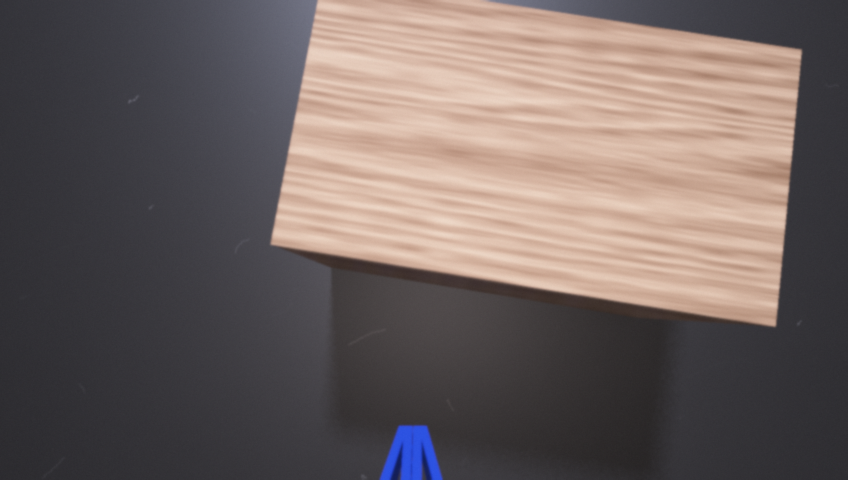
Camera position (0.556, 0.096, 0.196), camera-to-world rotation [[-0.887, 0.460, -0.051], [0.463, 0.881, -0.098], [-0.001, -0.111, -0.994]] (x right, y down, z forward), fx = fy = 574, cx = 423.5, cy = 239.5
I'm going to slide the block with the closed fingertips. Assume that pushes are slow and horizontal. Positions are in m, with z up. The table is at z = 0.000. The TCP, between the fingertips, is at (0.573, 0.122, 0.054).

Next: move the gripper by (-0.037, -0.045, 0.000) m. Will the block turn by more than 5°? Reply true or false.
true

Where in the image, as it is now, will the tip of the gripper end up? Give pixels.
(460, 201)

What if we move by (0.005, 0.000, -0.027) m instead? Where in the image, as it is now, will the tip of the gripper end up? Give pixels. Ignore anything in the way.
(399, 421)

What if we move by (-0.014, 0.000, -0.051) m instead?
(452, 380)

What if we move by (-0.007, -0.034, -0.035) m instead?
(384, 297)
